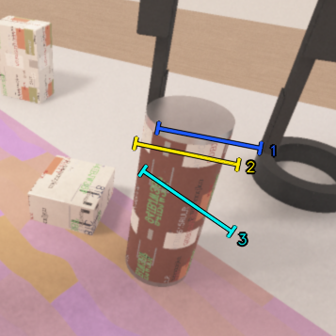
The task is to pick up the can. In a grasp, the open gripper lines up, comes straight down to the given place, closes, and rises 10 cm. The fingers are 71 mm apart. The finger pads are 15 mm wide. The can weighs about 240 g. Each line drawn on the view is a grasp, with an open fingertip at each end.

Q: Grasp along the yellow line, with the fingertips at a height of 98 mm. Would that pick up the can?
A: Yes
